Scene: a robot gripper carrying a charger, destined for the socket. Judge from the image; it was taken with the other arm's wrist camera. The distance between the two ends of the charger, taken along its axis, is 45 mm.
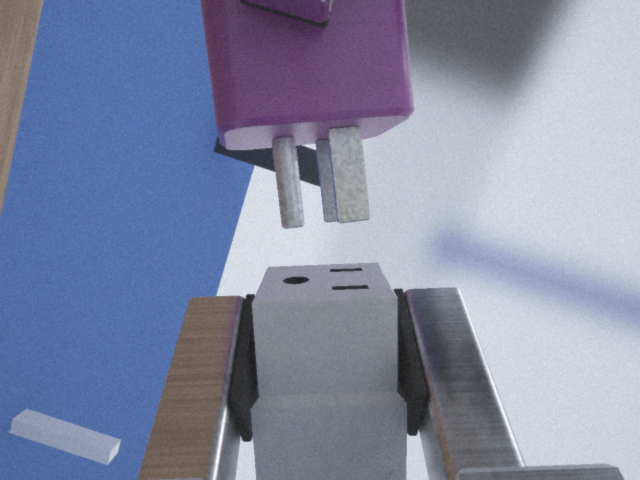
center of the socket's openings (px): (323, 279)
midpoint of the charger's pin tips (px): (321, 224)
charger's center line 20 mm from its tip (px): (310, 126)
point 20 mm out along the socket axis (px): (320, 184)
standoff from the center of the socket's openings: 11.7 mm
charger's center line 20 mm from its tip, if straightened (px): (317, 124)
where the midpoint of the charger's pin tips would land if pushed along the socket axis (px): (323, 279)
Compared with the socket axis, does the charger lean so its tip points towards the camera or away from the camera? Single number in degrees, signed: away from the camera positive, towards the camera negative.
-7.6
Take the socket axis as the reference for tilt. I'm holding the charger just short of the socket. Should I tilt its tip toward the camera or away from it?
Away from the camera.
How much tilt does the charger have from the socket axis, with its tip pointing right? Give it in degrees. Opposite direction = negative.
4.2
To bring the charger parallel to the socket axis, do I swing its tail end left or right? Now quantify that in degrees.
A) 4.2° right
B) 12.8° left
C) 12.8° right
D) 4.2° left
A
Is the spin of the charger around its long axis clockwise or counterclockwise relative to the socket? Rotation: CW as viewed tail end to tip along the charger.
counterclockwise
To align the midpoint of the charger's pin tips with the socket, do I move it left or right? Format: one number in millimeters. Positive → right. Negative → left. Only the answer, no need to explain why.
0.0
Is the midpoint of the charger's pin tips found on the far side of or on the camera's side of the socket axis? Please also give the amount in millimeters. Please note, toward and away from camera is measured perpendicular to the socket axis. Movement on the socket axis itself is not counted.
0.0 mm
